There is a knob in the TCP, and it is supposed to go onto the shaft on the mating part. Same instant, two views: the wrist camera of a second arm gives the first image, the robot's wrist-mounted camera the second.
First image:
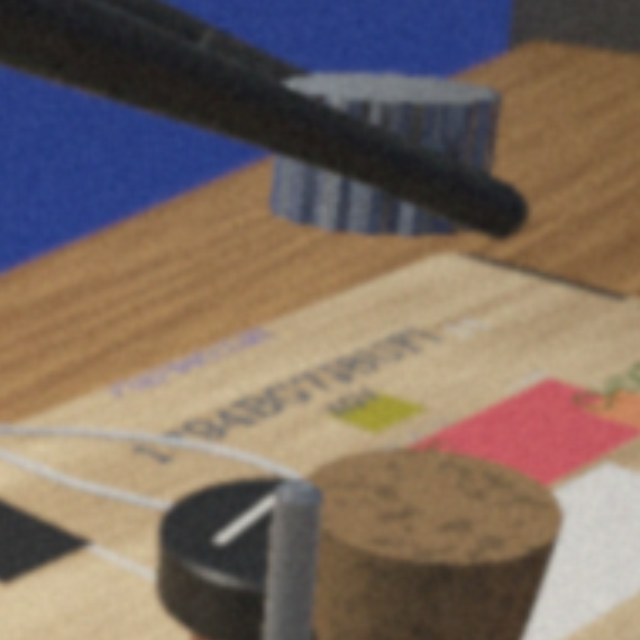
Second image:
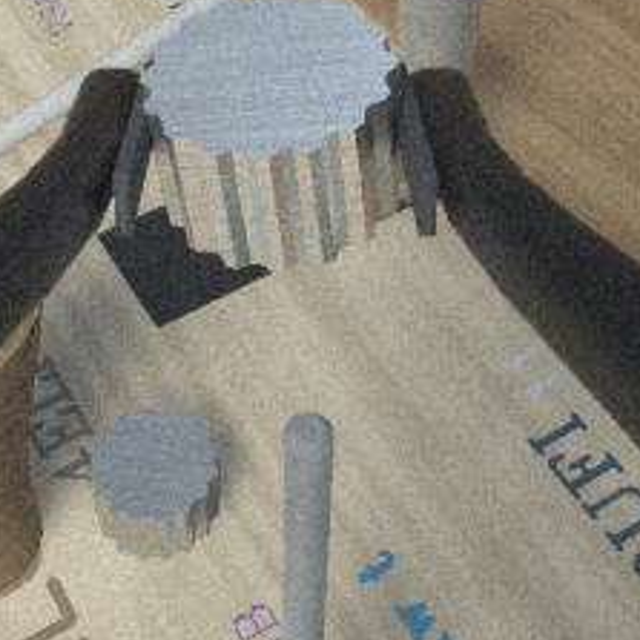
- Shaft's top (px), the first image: (299, 485)
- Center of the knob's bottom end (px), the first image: (375, 215)
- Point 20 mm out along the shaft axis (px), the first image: (311, 326)
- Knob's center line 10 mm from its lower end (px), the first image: (385, 126)
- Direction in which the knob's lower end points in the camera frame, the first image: [-0.02, 0.94, 0.33]
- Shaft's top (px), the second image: (308, 428)
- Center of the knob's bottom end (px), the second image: (284, 181)
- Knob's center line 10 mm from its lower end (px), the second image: (272, 104)
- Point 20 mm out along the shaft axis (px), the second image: (312, 318)
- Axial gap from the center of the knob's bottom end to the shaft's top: 32 mm
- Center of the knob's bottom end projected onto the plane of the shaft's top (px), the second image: (283, 368)
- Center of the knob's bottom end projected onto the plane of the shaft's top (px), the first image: (353, 469)
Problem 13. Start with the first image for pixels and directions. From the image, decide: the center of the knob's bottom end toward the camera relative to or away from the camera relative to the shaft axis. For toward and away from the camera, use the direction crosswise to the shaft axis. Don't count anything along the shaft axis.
Away
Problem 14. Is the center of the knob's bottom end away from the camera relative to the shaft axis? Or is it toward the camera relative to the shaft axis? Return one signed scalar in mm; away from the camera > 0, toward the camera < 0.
6
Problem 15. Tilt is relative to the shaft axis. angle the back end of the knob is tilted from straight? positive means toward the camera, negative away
-8°
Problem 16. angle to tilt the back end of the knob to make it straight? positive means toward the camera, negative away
+8°
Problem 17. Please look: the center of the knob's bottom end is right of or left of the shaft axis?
Right
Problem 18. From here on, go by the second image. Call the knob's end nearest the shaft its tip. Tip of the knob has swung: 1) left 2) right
2
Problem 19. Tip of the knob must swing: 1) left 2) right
1
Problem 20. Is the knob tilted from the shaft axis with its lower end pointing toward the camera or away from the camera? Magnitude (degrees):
4° toward
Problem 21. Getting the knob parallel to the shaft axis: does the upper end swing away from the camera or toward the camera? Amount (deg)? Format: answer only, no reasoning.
4° toward
